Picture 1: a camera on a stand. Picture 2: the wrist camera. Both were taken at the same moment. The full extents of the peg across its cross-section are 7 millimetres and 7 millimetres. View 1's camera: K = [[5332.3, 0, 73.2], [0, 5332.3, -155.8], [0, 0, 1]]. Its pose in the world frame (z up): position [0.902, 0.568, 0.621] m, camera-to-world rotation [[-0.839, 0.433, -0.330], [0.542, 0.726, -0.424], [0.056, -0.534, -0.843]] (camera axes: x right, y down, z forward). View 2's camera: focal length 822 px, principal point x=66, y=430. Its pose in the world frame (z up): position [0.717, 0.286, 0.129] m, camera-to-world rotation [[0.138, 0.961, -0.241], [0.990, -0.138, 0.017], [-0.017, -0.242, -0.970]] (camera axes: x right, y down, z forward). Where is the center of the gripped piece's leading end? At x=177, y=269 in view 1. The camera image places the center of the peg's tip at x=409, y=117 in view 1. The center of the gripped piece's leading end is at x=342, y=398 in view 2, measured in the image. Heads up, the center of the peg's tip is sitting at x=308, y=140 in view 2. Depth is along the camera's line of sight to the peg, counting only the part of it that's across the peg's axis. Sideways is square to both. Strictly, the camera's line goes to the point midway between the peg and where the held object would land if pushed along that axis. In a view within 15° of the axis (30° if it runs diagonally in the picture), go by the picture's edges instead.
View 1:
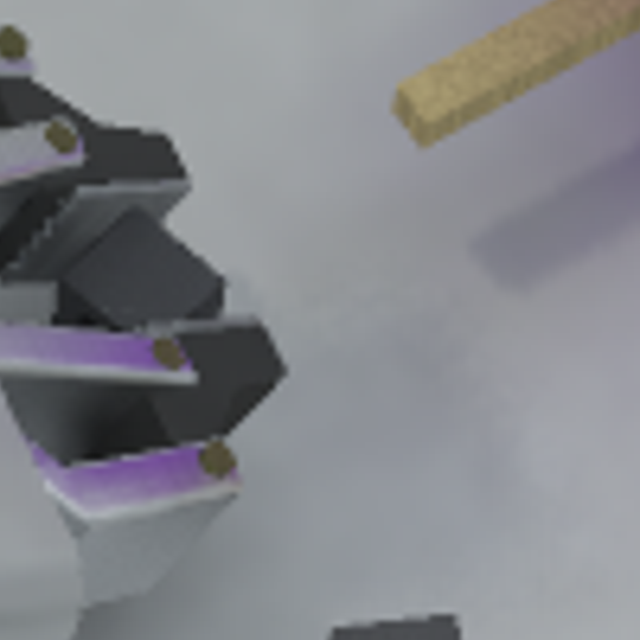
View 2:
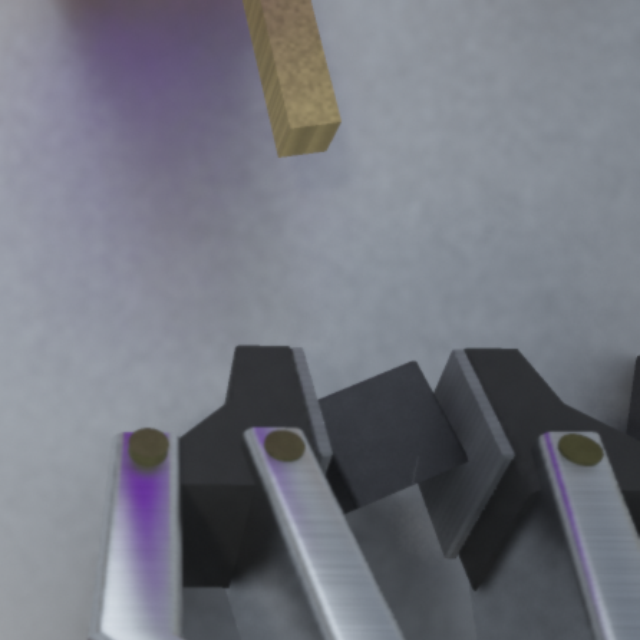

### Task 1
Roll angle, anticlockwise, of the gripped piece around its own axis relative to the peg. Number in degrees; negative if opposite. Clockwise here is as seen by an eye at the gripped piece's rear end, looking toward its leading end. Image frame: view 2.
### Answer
0

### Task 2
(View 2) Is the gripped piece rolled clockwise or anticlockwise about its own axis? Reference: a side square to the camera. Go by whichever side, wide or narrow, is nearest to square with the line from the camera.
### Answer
Clockwise

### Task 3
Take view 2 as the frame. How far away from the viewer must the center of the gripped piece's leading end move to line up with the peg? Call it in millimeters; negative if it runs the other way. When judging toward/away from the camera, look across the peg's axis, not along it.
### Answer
-7.7

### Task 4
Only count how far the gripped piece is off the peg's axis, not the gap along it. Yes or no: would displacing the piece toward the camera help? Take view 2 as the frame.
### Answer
Yes

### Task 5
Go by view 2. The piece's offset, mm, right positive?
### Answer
-3.4 mm

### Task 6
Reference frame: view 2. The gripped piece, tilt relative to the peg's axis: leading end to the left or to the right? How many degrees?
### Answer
Left, 13 degrees

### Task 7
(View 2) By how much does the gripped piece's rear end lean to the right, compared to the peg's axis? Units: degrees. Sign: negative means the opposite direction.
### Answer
13

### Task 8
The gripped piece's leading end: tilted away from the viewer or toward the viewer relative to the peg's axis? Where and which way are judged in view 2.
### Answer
Toward

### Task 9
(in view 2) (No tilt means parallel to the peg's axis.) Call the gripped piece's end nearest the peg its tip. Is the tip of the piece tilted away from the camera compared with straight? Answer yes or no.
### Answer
no
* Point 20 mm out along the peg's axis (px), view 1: x=280, y=187
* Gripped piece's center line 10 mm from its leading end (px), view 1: x=124, y=320
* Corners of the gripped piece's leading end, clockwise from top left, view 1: x=134, y=201, x=228, y=280, x=219, y=337, x=127, y=260
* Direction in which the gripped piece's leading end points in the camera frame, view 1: [0.68, -0.60, 0.42]
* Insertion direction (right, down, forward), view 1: [0.84, -0.43, 0.33]
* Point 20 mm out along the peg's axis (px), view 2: x=340, y=273
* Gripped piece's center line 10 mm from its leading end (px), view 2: x=376, y=464
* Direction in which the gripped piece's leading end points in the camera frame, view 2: [-0.38, -0.90, 0.22]
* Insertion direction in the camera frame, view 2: [-0.14, -0.96, 0.24]
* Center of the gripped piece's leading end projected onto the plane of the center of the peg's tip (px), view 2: x=290, y=174
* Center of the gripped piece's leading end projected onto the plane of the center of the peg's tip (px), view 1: x=400, y=146
